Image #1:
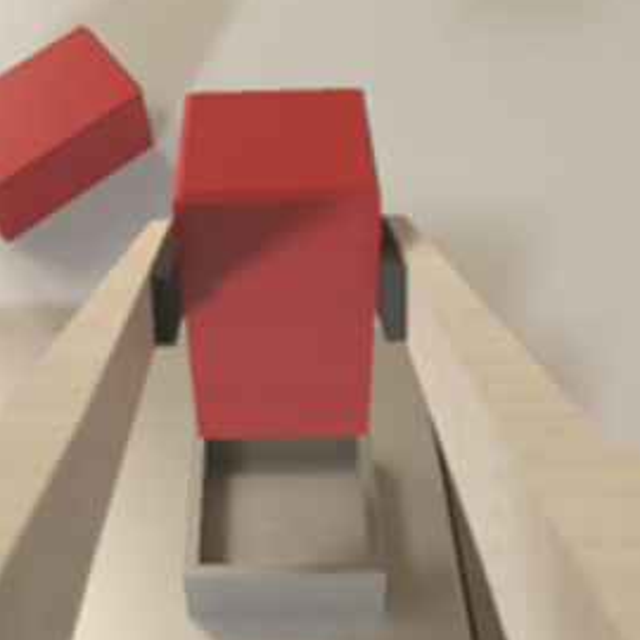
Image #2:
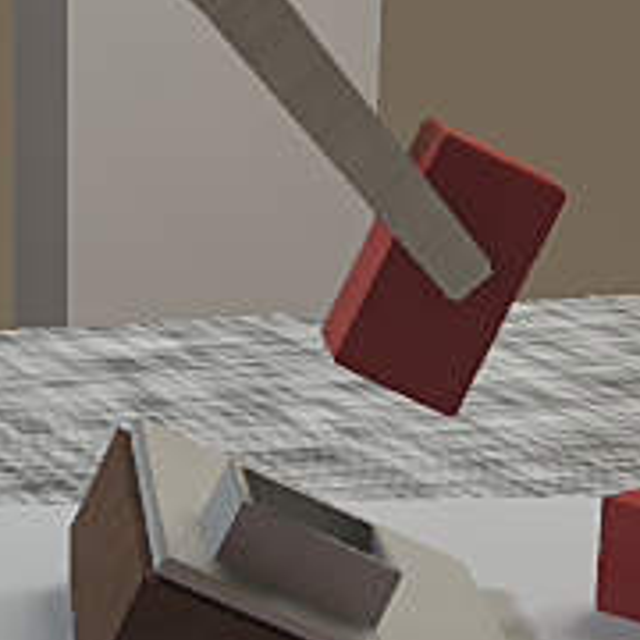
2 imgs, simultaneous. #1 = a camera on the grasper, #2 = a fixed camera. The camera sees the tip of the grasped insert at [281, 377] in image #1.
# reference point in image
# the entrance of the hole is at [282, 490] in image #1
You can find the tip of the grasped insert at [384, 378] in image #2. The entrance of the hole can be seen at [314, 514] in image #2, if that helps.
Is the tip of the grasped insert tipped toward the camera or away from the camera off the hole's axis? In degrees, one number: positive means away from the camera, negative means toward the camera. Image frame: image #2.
0

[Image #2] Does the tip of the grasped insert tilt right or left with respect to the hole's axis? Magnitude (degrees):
0°

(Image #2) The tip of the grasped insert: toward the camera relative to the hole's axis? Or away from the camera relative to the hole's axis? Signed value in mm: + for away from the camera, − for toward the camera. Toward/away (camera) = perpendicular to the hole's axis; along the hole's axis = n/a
-0.3
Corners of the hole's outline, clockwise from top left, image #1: [204, 427], [356, 424], [370, 562], [197, 565]
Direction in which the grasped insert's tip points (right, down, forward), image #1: [0.03, 0.79, 0.62]
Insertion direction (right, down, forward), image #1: [0.03, 0.78, 0.62]
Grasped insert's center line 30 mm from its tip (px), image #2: [469, 208]
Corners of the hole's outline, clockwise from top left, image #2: [241, 465], [373, 525], [391, 564], [252, 502]
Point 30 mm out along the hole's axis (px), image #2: [396, 349]
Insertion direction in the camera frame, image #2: [-0.43, 0.86, 0.27]
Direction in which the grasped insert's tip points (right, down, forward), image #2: [-0.43, 0.86, 0.27]
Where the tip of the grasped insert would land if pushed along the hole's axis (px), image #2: [316, 515]
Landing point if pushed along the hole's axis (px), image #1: [284, 488]
